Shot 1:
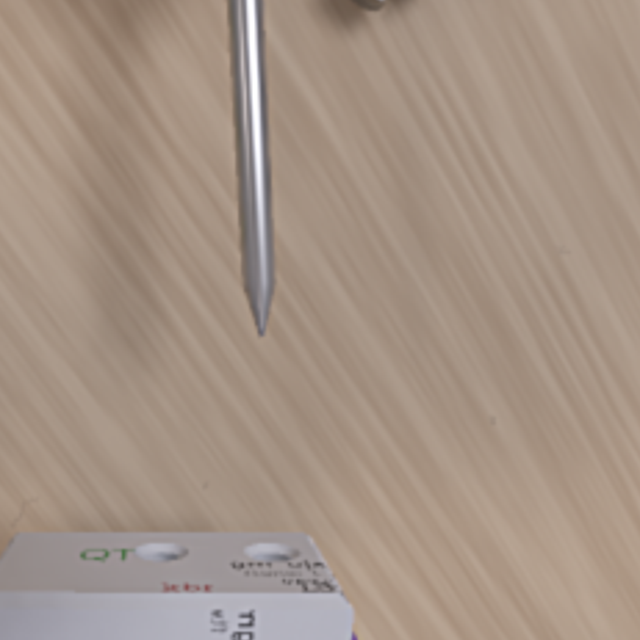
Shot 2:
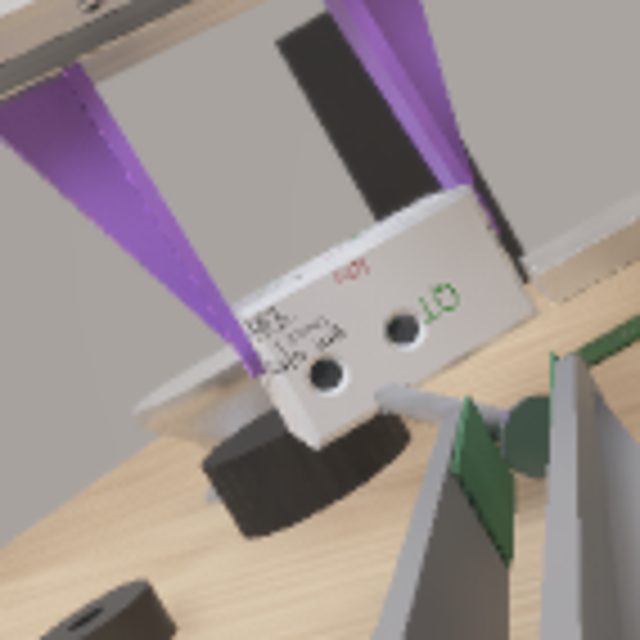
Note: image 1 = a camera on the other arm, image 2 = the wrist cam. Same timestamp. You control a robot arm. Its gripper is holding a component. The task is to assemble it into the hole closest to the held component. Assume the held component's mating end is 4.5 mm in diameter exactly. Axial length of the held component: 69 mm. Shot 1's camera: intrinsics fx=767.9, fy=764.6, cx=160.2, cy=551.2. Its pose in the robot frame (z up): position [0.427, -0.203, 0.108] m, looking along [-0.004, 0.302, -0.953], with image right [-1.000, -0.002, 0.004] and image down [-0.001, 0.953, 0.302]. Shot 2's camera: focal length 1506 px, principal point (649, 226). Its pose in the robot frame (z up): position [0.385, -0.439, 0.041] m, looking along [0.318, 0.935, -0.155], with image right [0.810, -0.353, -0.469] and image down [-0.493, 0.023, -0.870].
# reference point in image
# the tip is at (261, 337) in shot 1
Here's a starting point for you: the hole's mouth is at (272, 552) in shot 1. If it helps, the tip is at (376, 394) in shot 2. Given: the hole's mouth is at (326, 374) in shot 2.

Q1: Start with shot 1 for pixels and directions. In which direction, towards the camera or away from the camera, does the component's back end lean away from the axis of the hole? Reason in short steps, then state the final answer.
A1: Tip at (261, 337)
30 mm back along its center line: (249, 89)
If it were straight, that would be at (272, 83)
The difference has a component of 3.3 px away from the camera
At about 2.0 px/mm, that's 3.3 / 2.0 = 1.6 mm
Its back end leans asin(1.6 / 30) = 3° that way, so its tip points towards the camera
=> away
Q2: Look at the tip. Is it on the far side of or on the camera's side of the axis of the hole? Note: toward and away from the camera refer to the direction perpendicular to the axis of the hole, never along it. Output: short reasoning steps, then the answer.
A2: Tip at (261, 337), hole at (272, 552)
Gap along the axis ≈ 29.7 mm
Pushed straight in, it lands at (252, 544)
Its miss has a component of 6.5 px away from the camera
Scale that way ≈ 2.18 px/mm
Offset = 6.5 / 2.18 = 3.0 mm
=> far side
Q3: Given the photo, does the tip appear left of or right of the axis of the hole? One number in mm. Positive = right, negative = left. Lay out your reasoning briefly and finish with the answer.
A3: Tip at (261, 337), hole at (272, 552)
Gap along the axis ≈ 29.7 mm
Pushed straight in, it lands at (252, 544)
Its miss has a component of 19.5 px left
Scale that way ≈ 6.94 px/mm
Offset = 19.5 / 6.94 = 2.8 mm
=> -2.8
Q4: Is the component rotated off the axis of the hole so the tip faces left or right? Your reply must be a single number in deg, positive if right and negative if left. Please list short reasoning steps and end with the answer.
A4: Tip at (261, 337)
30 mm back along its center line: (249, 89)
If it were straight, that would be at (272, 83)
The difference has a component of 23.5 px left
At about 8.17 px/mm, that's 23.5 / 8.17 = 2.9 mm
Its back end leans asin(2.9 / 30) = 6° that way, so its tip points right
=> 6
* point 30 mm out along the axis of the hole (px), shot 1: (283, 336)
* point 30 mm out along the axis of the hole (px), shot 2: (353, 384)
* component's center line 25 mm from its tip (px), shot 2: (425, 406)
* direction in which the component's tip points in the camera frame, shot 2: [-0.44, 0.03, 0.90]
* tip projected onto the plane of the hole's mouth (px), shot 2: (348, 384)
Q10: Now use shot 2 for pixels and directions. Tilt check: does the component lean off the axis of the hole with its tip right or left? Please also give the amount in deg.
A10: 6° left
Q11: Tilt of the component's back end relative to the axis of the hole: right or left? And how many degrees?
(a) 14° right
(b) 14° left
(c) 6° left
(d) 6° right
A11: d
